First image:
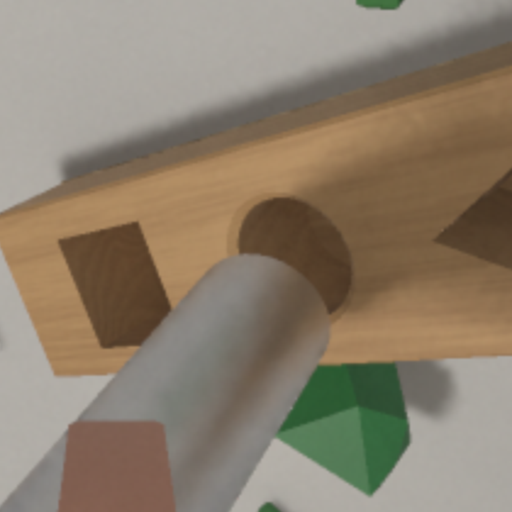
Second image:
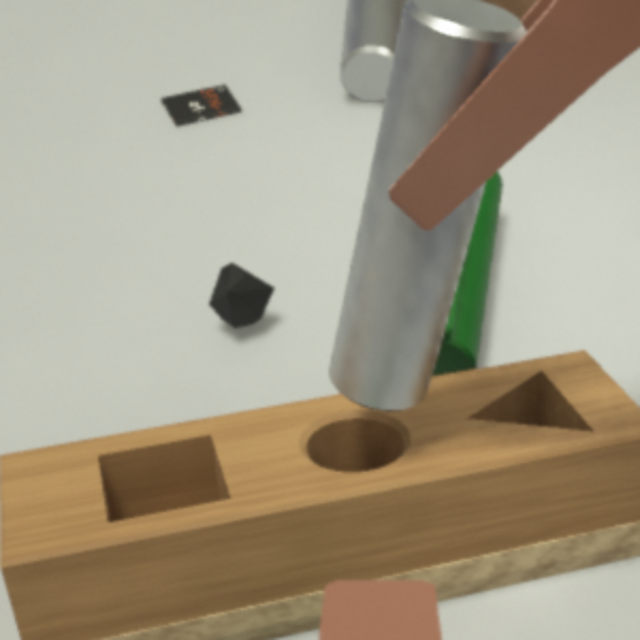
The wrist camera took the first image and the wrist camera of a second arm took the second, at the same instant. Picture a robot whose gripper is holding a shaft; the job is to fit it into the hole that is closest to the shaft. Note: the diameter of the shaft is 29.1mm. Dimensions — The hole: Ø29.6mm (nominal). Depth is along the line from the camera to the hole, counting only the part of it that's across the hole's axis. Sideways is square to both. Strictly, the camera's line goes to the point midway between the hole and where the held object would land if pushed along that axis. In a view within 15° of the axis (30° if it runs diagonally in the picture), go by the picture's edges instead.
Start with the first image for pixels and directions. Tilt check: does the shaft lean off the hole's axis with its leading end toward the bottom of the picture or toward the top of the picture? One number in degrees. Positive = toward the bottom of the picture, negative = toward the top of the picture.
-10

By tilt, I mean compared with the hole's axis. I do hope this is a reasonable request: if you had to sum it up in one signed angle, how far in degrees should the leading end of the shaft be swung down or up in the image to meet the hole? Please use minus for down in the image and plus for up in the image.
-10°

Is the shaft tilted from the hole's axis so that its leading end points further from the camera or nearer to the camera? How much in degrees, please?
8° further

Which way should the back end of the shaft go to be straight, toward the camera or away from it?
Away from the camera, by 8°.

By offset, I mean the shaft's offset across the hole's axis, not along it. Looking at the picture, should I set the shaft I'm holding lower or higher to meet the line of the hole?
higher

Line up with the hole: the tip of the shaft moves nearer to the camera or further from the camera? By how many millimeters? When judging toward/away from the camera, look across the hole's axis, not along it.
5 mm further

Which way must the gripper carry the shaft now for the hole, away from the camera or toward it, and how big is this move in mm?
Away from the camera, 5 mm.

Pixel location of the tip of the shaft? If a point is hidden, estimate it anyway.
(263, 313)

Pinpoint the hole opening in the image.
(287, 263)

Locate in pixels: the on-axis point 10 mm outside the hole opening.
(262, 280)

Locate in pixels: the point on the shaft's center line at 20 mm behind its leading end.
(225, 365)

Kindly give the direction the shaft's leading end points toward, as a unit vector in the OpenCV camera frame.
[0.49, -0.49, 0.72]

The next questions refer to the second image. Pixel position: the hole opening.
(355, 439)

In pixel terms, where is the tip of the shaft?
(377, 384)

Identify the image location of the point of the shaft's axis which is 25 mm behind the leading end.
(395, 310)

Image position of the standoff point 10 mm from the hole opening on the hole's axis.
(353, 411)

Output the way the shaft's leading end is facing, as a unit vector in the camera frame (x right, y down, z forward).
[-0.19, 0.79, 0.58]

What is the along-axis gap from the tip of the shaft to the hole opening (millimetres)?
20

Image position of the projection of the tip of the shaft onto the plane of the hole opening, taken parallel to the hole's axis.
(379, 442)

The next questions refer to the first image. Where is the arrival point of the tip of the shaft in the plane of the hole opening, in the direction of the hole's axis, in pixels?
(316, 275)
